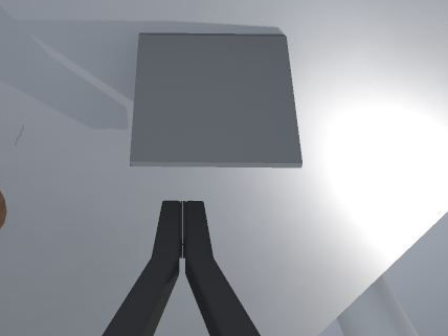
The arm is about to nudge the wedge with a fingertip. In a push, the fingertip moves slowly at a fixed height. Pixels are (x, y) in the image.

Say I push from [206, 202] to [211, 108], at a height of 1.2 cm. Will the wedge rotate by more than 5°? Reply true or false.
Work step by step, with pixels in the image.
In the image, it goes mostly up.
The center of mass is at [211, 99].
The push's line passes through the center of mass.
Pushing up, through the center of mass, slides it with almost no turn.
Answer: false
